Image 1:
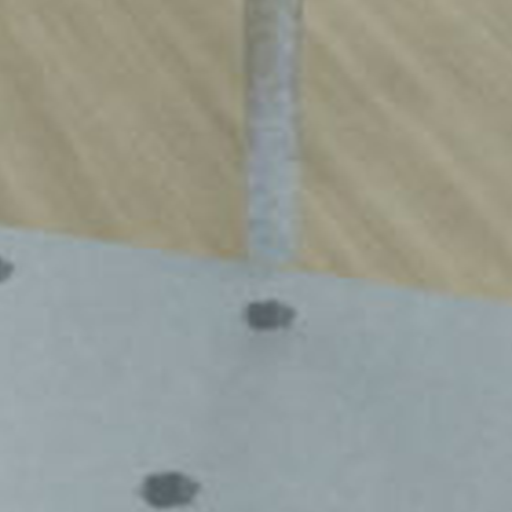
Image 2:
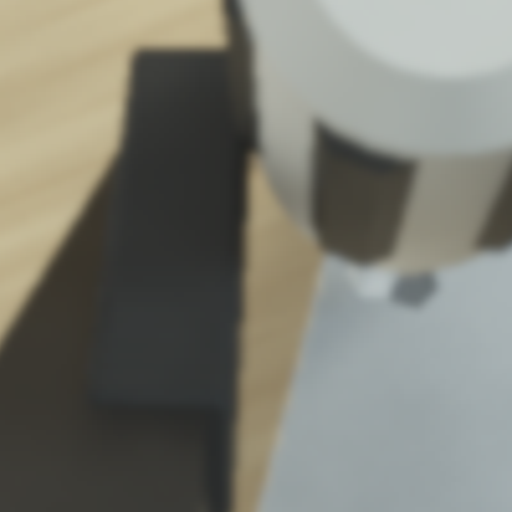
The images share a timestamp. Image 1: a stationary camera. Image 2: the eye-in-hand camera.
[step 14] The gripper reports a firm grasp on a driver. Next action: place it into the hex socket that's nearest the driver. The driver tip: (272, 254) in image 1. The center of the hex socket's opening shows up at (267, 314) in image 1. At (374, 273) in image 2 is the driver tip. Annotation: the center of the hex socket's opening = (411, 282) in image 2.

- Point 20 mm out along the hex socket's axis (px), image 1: (267, 102)
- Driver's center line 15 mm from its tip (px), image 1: (273, 96)
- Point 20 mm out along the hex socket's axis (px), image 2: (420, 254)
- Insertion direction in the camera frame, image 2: [-0.01, 0.21, 0.98]
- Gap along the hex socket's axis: 3.8 mm
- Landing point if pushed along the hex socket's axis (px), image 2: (373, 278)
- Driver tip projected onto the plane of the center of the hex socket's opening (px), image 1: (272, 293)
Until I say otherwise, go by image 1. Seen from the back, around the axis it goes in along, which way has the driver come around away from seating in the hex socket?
Counterclockwise
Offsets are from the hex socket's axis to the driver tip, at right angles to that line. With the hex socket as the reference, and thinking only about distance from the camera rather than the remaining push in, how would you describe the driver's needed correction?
Closer to the camera
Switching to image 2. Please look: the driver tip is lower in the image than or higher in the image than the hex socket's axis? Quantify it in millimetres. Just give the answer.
0.3 mm higher
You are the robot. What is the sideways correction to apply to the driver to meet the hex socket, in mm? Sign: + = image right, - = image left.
+3.4 mm
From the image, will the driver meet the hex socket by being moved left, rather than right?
No
